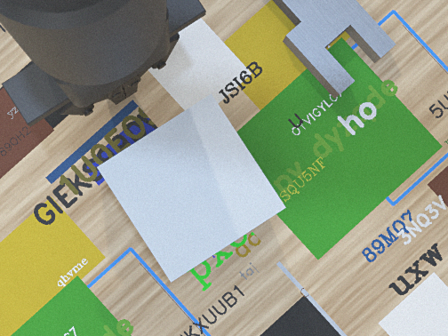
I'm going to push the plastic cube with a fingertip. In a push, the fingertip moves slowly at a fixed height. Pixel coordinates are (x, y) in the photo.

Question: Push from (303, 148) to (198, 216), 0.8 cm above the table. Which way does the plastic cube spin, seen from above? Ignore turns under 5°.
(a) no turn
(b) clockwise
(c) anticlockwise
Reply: b
